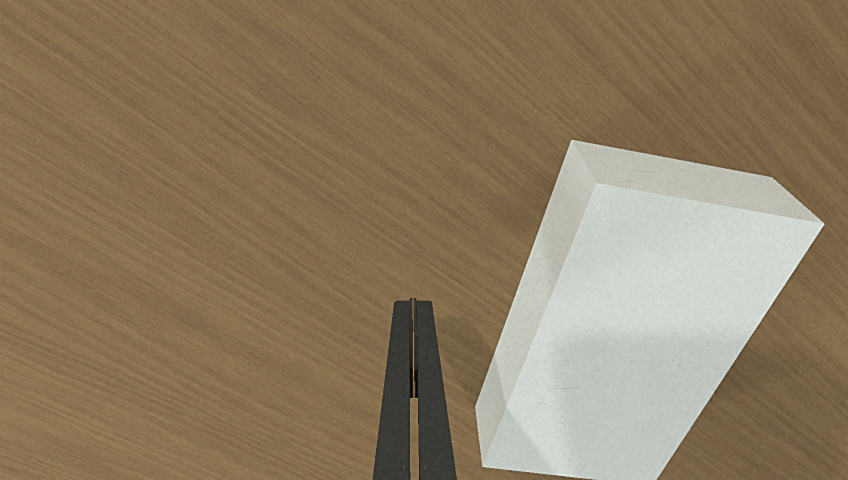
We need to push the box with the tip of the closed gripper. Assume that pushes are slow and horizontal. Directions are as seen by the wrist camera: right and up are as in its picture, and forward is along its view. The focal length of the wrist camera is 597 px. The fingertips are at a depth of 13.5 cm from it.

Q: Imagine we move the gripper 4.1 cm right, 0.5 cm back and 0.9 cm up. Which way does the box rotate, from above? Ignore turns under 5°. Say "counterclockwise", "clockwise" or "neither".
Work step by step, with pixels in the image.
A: The push goes from [413, 312] to [601, 273].
In the image, it goes mostly right.
The center of mass is at [616, 332]. Projected to the push's height, it's at [622, 347].
The push's line passes above the center of mass.
Pushing right, above the center of mass, turns it clockwise.
Answer: clockwise

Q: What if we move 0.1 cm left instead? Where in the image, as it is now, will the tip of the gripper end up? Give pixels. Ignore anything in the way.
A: [408, 313]

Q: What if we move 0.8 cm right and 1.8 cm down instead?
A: [449, 393]

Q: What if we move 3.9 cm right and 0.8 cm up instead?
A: [583, 278]

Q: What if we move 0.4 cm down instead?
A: [413, 331]
